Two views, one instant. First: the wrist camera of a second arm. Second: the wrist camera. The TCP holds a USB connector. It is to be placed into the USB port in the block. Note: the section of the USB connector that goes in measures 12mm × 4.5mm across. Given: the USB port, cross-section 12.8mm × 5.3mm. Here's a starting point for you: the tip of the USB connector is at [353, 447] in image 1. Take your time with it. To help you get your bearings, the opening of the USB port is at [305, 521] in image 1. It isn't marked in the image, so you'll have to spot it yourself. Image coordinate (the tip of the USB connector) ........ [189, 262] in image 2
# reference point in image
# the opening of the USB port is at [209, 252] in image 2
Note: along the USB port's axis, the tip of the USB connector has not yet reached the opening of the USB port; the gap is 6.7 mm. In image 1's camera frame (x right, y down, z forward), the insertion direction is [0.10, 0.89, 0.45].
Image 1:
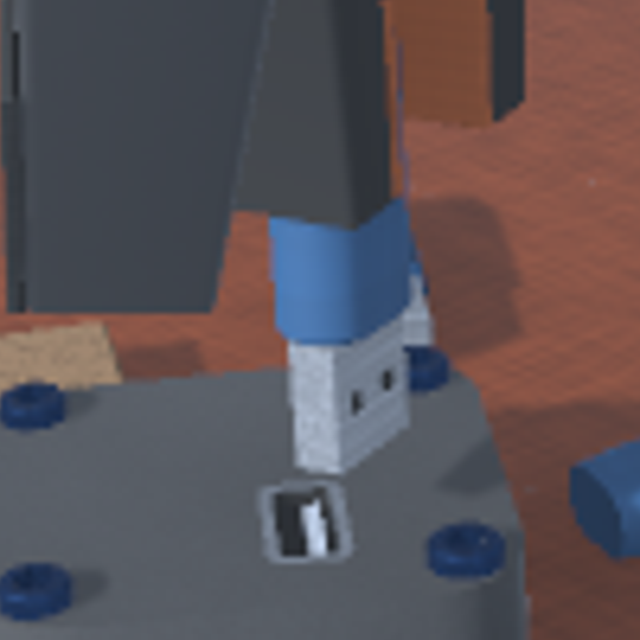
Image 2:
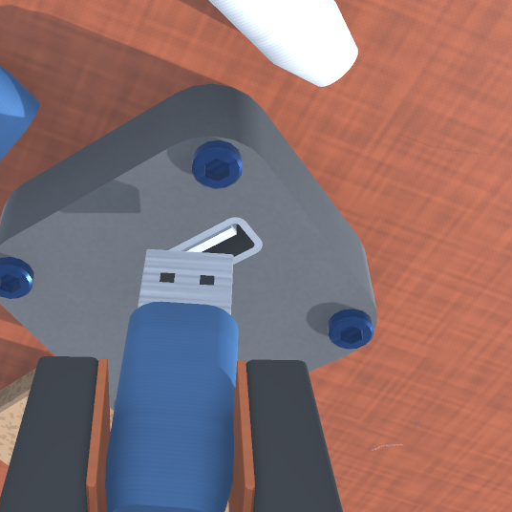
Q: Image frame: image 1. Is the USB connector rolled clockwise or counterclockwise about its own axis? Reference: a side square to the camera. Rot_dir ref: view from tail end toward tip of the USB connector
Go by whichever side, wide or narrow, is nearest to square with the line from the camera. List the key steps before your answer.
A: Across its tip, its midline runs from [331, 443] to [376, 451]
Square to the camera, that would run from [327, 449] to [379, 445]
So it's rolled about 32° clockwise
=> Clockwise

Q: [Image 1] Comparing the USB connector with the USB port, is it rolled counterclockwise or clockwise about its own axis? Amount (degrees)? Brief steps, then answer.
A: Across its tip, its midline runs from [331, 443] to [376, 451]
Matched to the USB port, that would run from [327, 449] to [379, 445]
So it's rolled about 36° clockwise
=> 36° clockwise

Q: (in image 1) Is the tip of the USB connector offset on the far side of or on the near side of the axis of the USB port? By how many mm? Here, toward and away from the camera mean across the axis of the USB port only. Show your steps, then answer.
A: Image 1: tip at [353, 447], USB port at [305, 521]
Image 2: tip at [189, 262], USB port at [209, 252]
Let g be the gap along the axis, d the offset away from image 1's camera, and s the offset to the right in image 1
s ≈ 4.7 mm
In image 1 it looks 6.2 mm out along the axis: 0.89 g + 0.46 d = 6.2
In image 2 it looks -2.8 mm across the axis (right is positive): -0.86 d - 0.51 s = -2.8
Solving: g = 6.7 mm, d = 0.5 mm
=> 0.5 mm to the far side

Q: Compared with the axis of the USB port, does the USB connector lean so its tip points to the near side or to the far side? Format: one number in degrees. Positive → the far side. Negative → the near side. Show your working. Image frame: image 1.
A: Tip at [353, 447]
10 mm back along its center line: [346, 340]
If it were straight, that would be at [347, 343]
The difference has a component of 2.5 px to the far side
At about 4.79 px/mm, that's 2.5 / 4.79 = 0.5 mm
Its tail end leans asin(0.5 / 10) = 3° that way, so its tip points to the near side
=> -3
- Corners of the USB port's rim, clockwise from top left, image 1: [269, 492], [328, 486], [341, 552], [280, 558]
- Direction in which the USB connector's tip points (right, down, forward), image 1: [0.10, 0.91, 0.41]
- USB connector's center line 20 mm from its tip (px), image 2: [178, 372]
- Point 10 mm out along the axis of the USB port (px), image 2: [209, 299]
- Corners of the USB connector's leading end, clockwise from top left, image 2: [146, 247], [233, 253], [232, 277], [146, 271]
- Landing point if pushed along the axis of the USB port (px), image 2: [190, 232]
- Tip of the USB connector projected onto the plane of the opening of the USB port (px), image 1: [357, 515]
